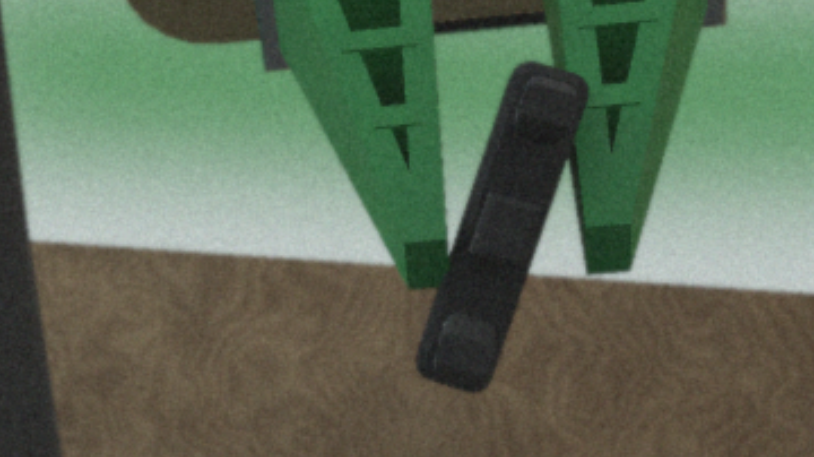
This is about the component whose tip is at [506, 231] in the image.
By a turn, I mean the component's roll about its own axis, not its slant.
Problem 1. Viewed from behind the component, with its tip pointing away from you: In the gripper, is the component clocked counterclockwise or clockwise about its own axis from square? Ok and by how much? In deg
counterclockwise, 23°

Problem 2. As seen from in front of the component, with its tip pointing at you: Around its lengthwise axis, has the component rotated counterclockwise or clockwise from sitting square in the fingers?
clockwise

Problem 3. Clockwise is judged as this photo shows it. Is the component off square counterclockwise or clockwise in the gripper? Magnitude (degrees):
clockwise, 23°
